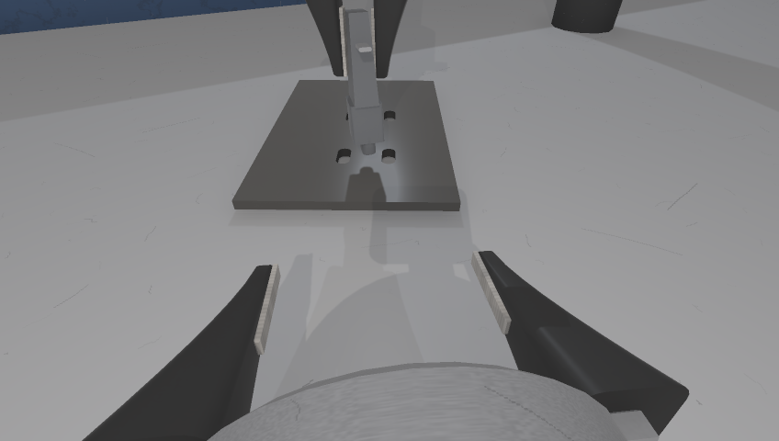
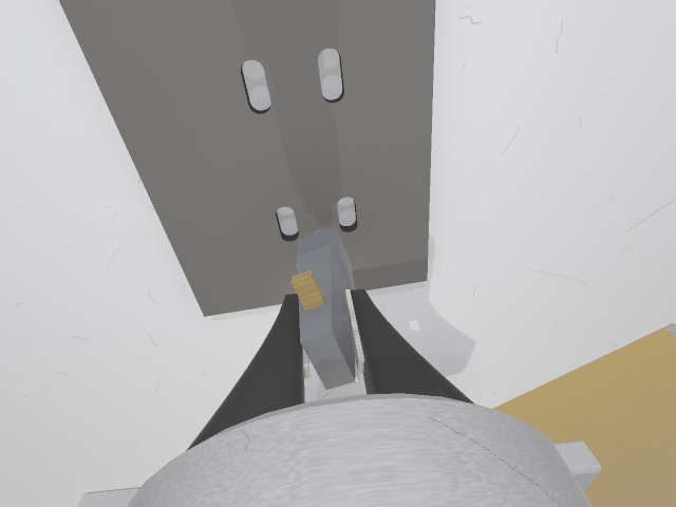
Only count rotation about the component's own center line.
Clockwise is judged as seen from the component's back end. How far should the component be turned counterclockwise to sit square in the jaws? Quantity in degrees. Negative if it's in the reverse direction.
-19
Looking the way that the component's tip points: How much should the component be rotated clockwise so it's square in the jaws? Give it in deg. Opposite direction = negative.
19
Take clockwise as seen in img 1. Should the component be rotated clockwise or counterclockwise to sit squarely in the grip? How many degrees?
19 degrees clockwise
